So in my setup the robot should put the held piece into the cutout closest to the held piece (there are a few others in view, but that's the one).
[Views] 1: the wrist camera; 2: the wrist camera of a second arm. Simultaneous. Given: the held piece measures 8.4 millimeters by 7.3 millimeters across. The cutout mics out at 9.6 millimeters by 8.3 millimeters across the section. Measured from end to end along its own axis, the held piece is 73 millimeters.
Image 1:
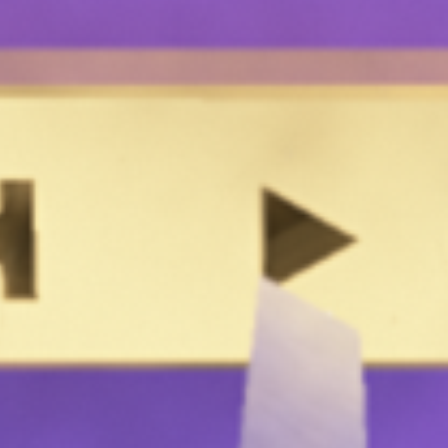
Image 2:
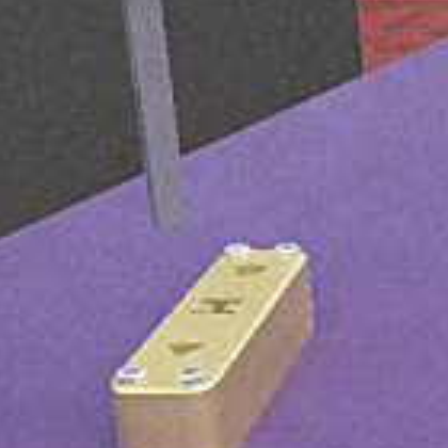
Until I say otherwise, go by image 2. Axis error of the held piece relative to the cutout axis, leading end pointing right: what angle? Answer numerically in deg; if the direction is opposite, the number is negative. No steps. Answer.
0

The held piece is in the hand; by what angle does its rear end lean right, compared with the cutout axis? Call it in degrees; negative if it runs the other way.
0
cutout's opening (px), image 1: (294, 240)
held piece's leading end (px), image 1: (292, 331)
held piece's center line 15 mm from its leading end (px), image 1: (289, 389)
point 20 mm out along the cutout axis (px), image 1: (292, 299)
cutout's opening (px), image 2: (184, 348)
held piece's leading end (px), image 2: (166, 226)
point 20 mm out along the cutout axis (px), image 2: (172, 263)
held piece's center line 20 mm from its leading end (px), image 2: (154, 134)
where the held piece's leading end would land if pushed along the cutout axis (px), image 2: (183, 348)
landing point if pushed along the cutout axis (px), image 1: (295, 242)
